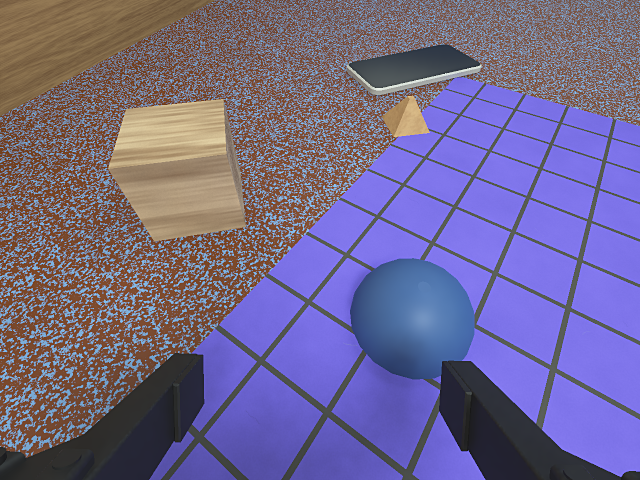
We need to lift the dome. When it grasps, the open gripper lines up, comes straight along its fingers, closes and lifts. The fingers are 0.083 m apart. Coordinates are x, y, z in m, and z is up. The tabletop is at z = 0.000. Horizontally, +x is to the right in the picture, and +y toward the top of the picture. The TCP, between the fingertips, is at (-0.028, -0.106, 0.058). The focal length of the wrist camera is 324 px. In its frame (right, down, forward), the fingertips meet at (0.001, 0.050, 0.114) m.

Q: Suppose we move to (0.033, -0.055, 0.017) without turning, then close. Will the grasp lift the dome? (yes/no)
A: yes

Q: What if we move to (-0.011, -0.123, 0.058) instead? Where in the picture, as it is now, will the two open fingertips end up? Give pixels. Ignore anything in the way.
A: (246, 434) and (506, 442)

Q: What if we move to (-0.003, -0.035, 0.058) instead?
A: (287, 227) and (457, 231)

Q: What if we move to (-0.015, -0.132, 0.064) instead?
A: (223, 469) and (513, 478)

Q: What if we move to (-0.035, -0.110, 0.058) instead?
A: (181, 390) and (421, 397)

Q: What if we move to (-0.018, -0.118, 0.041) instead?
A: (236, 426) and (460, 433)

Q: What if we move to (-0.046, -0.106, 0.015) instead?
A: (191, 406) and (372, 411)
